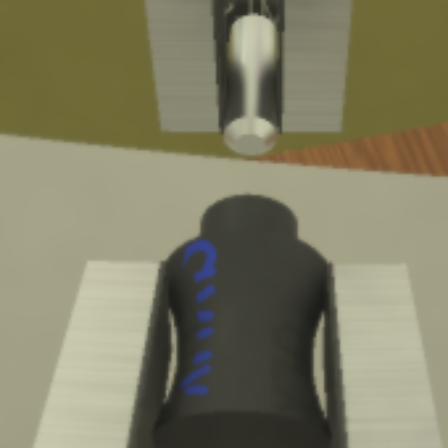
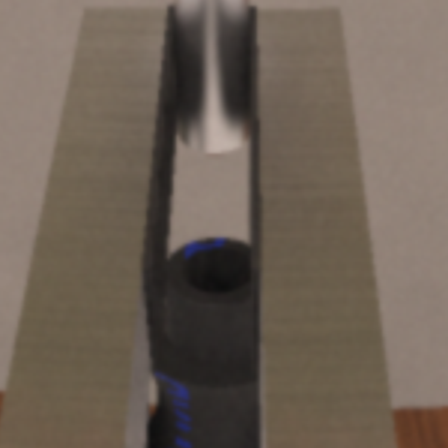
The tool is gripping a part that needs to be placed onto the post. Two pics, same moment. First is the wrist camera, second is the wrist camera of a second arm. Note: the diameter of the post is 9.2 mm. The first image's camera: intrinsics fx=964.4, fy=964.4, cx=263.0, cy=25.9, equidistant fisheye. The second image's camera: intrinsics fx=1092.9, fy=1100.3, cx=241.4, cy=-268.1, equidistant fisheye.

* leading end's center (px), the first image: (249, 225)
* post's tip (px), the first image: (250, 144)
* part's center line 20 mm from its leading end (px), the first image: (245, 334)
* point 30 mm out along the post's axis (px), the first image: (245, 287)
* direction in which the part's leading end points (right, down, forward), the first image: [0.01, -0.62, 0.79]
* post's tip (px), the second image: (214, 145)
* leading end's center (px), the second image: (217, 269)
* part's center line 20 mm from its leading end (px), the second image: (218, 367)
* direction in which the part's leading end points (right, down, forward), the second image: [0.00, -0.97, -0.23]
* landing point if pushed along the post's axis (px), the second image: (215, 155)
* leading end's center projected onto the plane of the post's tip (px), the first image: (251, 134)
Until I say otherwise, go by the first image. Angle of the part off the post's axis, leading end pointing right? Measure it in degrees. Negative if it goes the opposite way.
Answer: 0
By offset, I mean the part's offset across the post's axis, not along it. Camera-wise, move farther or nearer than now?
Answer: Farther
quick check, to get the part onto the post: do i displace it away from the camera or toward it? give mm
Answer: away from the camera, 2 mm
